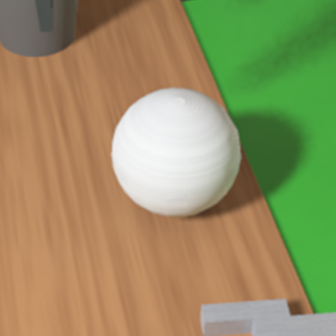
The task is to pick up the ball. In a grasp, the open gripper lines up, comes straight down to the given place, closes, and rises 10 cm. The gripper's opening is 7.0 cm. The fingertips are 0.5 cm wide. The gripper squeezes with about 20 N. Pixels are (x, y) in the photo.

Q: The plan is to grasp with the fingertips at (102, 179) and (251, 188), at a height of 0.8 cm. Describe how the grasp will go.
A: It's held firmly, and lifts cleanly.
